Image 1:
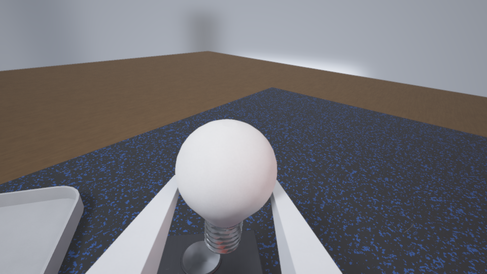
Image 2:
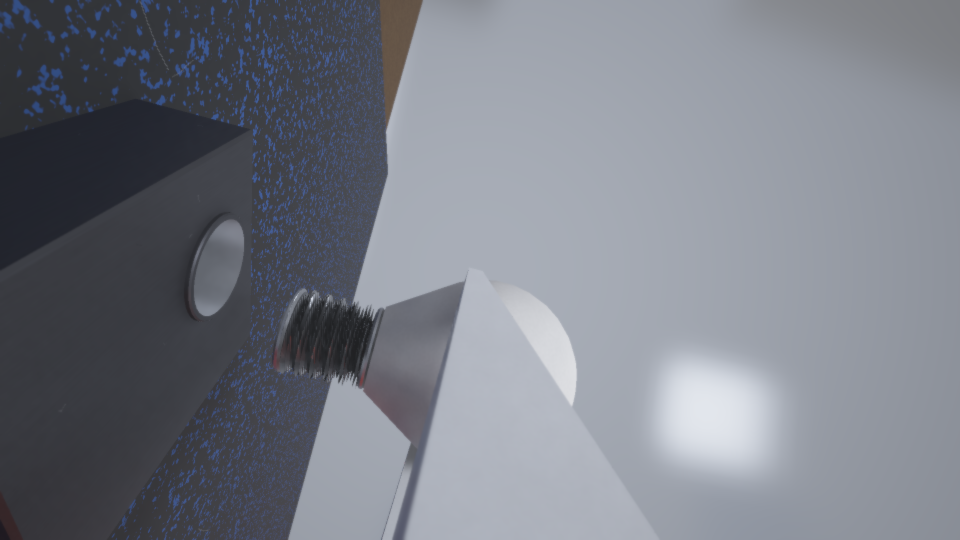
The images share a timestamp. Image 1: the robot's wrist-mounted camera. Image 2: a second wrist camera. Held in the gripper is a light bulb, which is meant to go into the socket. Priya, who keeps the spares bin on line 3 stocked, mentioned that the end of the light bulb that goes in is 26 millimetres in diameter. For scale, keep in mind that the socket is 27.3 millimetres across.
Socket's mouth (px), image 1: (201, 256)
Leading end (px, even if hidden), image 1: (222, 239)
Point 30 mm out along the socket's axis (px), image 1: (200, 228)
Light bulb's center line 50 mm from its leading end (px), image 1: (226, 182)
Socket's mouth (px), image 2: (221, 267)
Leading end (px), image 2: (287, 328)
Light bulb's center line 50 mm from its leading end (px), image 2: (450, 365)
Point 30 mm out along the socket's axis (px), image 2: (331, 292)
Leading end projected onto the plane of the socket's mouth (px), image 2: (220, 313)
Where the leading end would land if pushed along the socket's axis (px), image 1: (222, 256)
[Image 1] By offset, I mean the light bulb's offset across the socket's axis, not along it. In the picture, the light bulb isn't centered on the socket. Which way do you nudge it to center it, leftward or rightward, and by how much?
Leftward, 15.5 mm
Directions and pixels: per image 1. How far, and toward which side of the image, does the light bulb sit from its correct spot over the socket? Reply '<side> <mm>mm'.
right 15.5mm
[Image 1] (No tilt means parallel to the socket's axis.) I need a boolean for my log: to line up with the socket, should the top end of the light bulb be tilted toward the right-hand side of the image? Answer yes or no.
no
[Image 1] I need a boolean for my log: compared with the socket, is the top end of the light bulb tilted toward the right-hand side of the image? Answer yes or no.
yes
